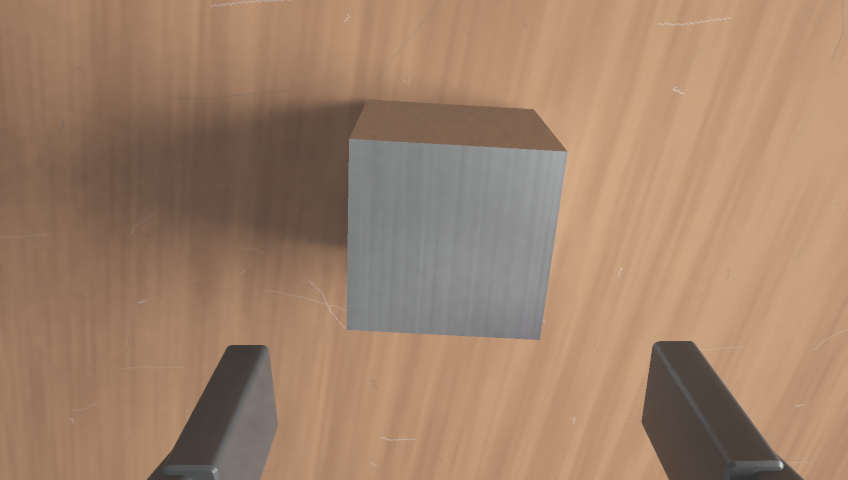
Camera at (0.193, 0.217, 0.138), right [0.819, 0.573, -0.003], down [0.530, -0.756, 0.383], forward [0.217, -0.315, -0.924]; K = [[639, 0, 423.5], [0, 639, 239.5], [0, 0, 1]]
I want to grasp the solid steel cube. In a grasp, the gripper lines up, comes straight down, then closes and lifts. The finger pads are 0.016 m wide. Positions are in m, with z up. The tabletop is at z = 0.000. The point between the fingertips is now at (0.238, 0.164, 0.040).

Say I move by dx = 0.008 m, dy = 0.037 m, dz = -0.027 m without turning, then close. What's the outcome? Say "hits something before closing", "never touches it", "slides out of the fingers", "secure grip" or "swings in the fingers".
hits something before closing
